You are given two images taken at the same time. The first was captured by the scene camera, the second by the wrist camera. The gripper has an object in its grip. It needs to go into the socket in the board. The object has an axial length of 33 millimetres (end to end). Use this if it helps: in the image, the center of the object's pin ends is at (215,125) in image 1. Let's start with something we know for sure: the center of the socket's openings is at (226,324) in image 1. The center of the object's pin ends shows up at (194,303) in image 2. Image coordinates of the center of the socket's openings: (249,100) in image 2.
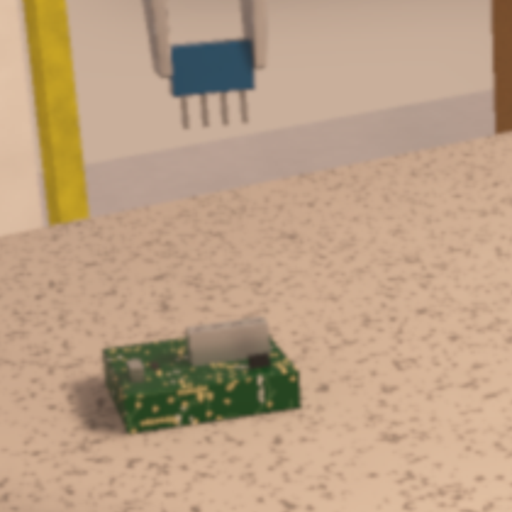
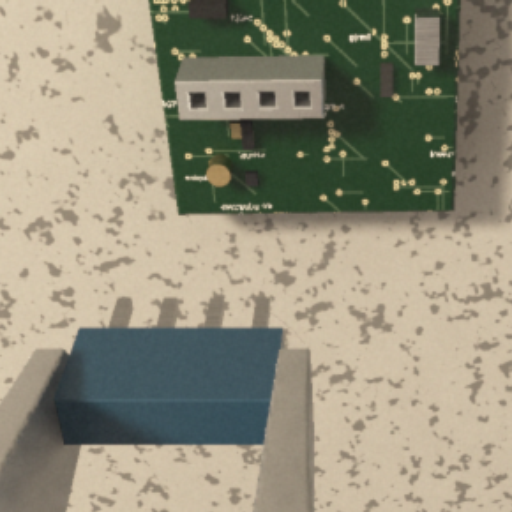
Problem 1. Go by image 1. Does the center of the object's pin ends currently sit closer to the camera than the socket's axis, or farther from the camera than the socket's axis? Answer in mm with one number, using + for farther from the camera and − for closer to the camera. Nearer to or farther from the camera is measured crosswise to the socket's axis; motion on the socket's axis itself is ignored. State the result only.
1.8
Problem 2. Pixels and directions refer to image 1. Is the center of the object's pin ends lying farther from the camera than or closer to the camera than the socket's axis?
farther
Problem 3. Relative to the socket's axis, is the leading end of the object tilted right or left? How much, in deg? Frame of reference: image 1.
0 deg
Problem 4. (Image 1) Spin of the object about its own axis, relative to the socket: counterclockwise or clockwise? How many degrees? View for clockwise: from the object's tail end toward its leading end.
clockwise, 1 deg
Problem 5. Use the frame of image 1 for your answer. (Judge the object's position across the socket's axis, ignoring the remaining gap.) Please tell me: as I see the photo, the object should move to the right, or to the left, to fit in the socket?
To the left
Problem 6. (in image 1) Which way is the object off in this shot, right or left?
It's off to the right.
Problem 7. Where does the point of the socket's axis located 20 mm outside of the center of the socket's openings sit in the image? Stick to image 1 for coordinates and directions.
(222,278)
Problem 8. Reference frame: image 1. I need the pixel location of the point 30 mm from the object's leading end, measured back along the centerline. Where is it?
(209,50)
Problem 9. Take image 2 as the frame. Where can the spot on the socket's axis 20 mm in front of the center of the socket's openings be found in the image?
(241,138)
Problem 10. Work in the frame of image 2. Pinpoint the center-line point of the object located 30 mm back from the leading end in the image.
(170,410)
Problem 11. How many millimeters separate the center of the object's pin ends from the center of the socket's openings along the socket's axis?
82.9 mm
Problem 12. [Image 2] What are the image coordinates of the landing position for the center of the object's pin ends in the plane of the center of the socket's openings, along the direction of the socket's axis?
(239,106)
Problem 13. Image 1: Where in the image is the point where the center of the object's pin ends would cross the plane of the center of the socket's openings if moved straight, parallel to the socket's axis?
(232,322)
